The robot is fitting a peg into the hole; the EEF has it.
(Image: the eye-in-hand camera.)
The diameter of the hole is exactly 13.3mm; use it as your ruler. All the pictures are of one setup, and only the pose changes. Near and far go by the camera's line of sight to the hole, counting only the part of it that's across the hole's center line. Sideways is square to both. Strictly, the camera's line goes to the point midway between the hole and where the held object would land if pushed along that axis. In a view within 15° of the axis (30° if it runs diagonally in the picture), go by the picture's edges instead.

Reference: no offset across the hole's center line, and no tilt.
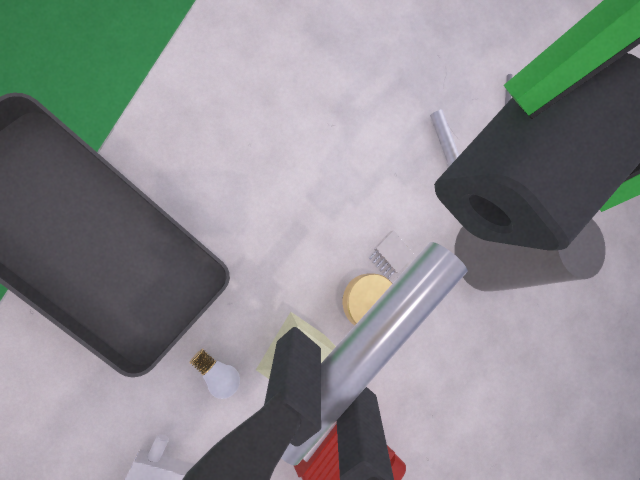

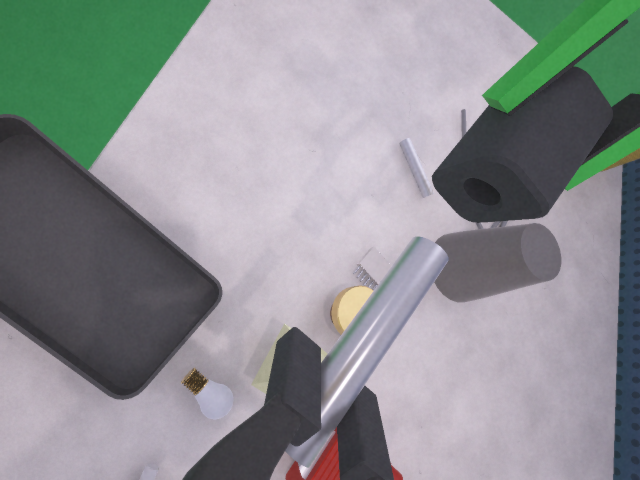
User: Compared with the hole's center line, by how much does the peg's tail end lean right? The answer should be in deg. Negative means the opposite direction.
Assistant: 2

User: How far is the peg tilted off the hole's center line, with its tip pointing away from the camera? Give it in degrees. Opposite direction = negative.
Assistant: 4

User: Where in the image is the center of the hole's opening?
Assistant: (479, 195)

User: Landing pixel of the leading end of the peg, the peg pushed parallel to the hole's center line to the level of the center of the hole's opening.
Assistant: (479, 184)

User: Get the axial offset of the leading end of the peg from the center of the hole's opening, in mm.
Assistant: 29.3 mm

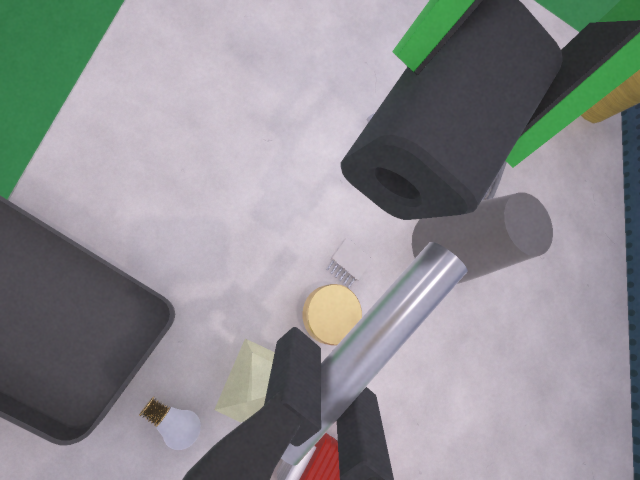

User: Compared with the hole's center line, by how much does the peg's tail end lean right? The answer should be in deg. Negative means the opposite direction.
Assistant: -10

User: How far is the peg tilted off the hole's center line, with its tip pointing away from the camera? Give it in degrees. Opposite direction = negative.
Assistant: -3

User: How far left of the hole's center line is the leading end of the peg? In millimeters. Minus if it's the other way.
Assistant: -21.7

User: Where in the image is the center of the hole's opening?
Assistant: (393, 187)

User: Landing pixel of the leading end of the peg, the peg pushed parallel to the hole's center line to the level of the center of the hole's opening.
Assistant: (454, 245)

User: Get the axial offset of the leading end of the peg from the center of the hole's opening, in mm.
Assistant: 4.1 mm

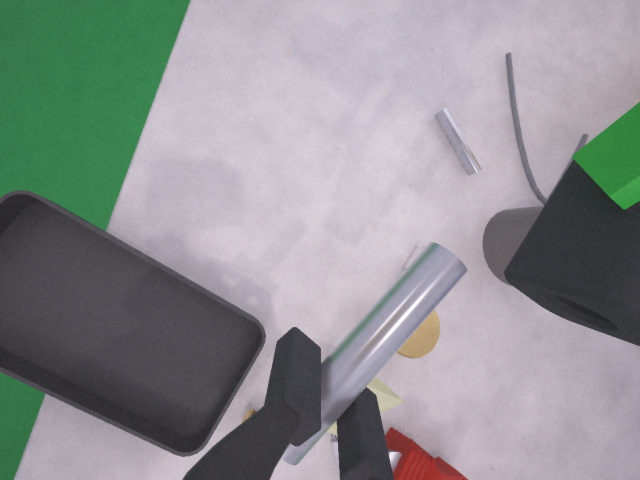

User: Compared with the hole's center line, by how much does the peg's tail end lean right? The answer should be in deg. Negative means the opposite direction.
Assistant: -8

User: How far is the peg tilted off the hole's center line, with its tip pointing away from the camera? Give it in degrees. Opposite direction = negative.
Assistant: 7

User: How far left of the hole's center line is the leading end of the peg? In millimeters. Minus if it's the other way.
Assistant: 32.9

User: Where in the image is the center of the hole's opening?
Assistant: (578, 311)

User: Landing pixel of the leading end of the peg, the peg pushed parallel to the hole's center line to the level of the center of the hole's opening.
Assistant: (455, 244)

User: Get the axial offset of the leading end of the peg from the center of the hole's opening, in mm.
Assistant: 4.3 mm

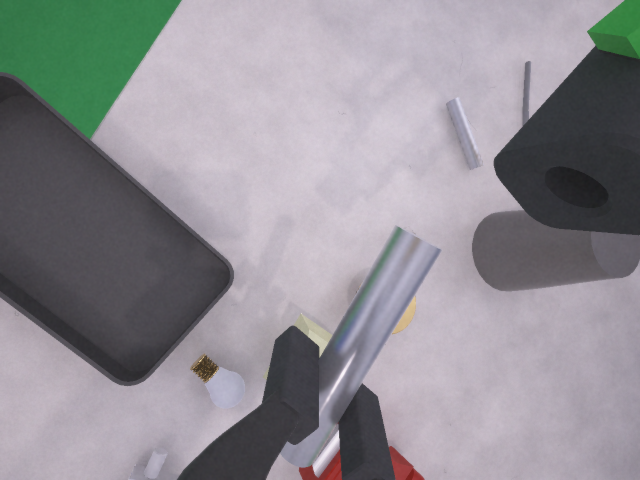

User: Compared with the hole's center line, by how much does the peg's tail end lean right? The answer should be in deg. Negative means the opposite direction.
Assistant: 10

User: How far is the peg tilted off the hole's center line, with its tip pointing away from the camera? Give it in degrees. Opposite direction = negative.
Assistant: -18

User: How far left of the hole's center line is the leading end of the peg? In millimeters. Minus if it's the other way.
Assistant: 18.8

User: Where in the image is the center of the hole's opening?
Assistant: (570, 192)

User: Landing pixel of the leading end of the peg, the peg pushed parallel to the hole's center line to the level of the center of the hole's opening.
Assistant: (491, 156)

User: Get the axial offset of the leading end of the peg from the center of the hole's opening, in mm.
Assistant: 28.0 mm

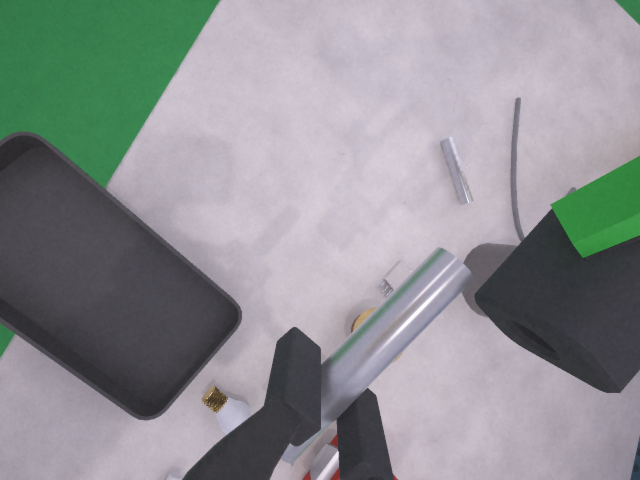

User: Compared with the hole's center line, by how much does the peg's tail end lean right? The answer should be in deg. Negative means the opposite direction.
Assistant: -2

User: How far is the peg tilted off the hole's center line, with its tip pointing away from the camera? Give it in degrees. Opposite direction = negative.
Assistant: -1

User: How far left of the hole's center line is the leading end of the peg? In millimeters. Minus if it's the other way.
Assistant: 27.2

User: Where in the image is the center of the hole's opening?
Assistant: (530, 338)

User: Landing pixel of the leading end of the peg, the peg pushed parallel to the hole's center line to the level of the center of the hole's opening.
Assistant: (455, 262)

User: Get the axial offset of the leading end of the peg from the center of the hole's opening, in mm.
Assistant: 0.4 mm

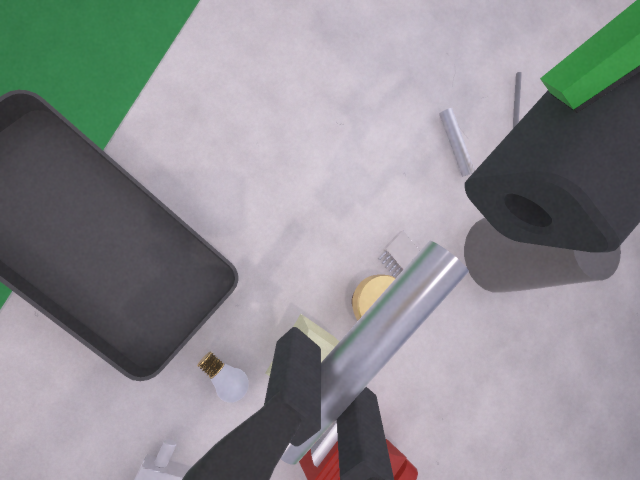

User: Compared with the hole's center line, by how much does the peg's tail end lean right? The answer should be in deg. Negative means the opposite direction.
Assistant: 0

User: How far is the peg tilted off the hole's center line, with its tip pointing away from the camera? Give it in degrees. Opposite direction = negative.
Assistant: -6

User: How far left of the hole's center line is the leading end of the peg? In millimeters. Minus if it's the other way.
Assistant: 7.2

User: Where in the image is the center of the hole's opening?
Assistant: (523, 214)

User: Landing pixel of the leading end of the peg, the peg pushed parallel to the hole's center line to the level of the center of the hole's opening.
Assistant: (502, 196)

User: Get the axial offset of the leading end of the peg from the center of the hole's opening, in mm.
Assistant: 22.4 mm

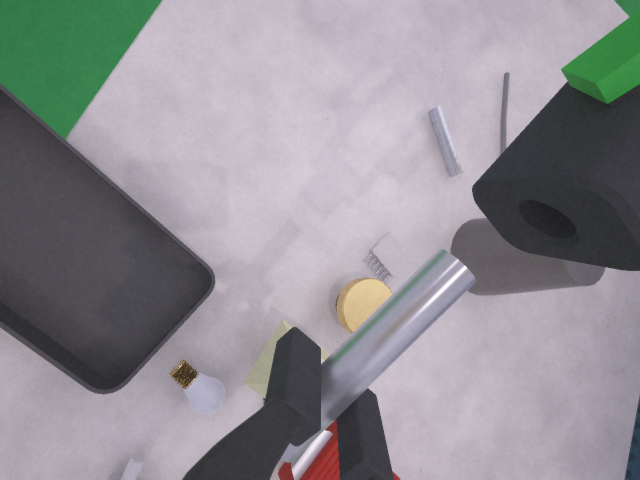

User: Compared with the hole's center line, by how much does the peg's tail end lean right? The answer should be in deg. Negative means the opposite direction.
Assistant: -4

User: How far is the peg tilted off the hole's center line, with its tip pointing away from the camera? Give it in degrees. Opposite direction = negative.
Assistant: -5

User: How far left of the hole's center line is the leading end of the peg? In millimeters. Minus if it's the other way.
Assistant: 8.7

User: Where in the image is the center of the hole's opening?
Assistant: (542, 223)

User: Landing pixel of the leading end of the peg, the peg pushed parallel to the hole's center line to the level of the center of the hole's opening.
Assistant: (496, 220)

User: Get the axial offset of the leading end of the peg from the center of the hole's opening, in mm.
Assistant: 17.1 mm
